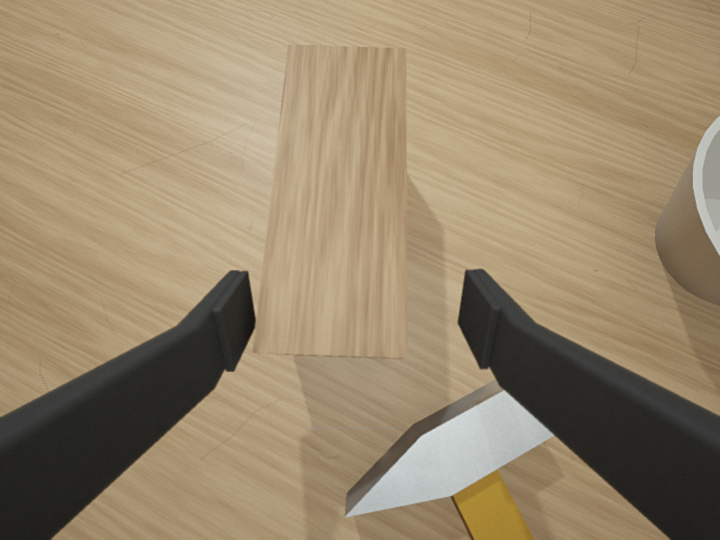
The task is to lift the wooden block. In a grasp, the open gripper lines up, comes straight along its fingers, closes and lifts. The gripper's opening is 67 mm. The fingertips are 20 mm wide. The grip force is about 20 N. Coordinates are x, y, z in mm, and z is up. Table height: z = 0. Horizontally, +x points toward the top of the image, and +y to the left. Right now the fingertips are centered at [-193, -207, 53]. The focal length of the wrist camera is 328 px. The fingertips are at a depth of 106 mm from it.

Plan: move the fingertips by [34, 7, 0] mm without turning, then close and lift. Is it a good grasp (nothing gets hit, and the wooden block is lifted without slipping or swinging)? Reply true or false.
true

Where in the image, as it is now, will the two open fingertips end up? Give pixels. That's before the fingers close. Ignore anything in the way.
[240, 202] and [432, 201]

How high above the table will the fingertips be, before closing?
53 mm
